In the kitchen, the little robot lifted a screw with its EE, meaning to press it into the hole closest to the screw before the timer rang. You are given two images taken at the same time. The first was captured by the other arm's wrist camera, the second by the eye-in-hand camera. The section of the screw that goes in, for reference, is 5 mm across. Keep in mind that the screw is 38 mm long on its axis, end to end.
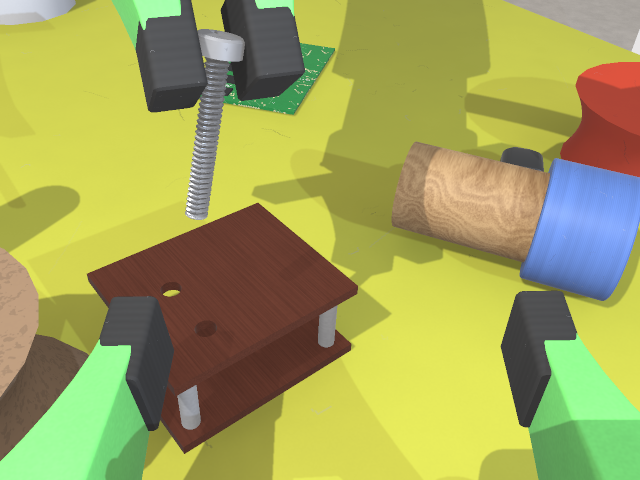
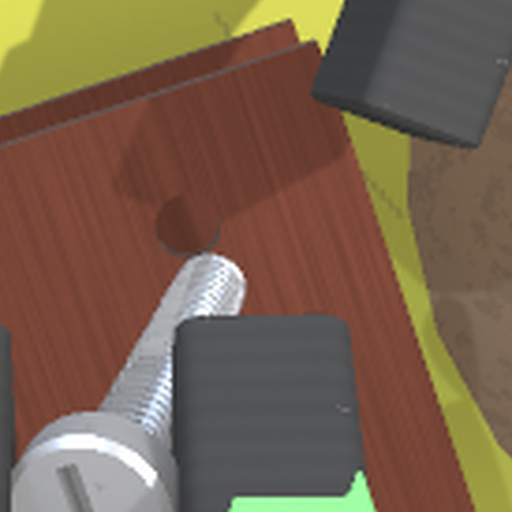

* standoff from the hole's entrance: 37.7 mm
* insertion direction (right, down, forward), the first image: [-0.05, 0.78, 0.62]
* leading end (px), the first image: (196, 215)
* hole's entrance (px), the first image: (205, 328)
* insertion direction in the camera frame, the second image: [0.02, -0.10, 0.99]
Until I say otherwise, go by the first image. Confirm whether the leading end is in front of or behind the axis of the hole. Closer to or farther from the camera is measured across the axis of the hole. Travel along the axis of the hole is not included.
in front
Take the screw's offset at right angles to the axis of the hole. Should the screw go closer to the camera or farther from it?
Farther
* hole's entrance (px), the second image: (187, 226)
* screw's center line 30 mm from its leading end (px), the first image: (215, 77)
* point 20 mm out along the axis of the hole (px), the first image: (200, 270)
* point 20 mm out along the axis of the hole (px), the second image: (199, 268)
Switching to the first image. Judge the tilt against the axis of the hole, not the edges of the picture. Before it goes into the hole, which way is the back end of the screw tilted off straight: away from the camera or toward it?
The back end is tilted 11° away from the camera.
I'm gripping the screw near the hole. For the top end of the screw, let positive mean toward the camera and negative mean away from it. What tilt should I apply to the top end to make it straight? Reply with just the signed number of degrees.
11
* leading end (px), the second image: (211, 285)
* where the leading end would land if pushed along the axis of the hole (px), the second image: (187, 203)
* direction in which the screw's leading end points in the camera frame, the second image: [0.24, -0.25, 0.94]
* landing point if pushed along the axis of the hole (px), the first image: (207, 334)
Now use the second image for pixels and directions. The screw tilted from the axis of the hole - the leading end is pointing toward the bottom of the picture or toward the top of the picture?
up
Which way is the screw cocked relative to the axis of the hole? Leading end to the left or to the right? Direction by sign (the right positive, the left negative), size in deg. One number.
+13
